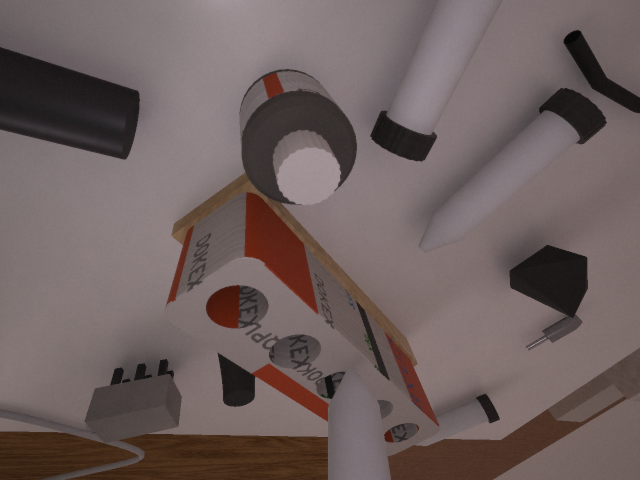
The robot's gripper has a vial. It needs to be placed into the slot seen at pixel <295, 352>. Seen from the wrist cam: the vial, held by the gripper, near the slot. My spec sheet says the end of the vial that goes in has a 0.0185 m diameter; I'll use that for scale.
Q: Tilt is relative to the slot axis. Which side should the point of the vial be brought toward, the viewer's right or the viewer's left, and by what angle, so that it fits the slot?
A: The viewer's left, 9°

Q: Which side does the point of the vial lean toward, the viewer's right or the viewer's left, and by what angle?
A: The viewer's right, 9°

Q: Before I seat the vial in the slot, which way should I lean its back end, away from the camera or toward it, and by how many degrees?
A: Away from the camera, by 12 degrees.

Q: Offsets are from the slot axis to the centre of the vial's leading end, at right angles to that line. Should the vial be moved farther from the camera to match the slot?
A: No

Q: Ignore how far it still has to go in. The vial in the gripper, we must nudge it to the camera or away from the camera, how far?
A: To the camera, 19 mm.

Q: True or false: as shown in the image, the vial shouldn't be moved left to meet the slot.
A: False

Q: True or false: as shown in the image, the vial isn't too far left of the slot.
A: True
